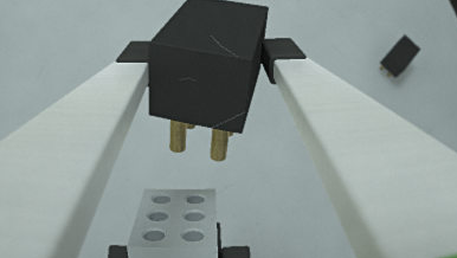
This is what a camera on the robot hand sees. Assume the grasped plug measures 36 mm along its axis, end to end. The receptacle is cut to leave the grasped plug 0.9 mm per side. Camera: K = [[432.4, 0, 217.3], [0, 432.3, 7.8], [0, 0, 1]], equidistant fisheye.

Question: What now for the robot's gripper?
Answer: Tilt the grasped plug's back end 4° left and 18° farther from the camera, pivoting on its leading end. Roll it 13° counterclockwise, as seen from its back end. Move the grasped plug 11.1 mm left. Then slide it straight in.

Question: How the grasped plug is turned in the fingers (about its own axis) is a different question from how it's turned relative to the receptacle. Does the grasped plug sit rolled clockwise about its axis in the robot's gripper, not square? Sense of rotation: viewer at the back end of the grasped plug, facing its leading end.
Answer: Yes
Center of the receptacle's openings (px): (176, 215)
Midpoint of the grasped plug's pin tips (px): (207, 128)
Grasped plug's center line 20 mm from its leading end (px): (212, 72)
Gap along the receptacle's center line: 31.2 mm
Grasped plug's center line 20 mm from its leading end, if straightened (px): (205, 65)
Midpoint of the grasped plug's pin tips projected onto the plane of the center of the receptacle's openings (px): (209, 214)
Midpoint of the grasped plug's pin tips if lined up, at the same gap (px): (171, 129)
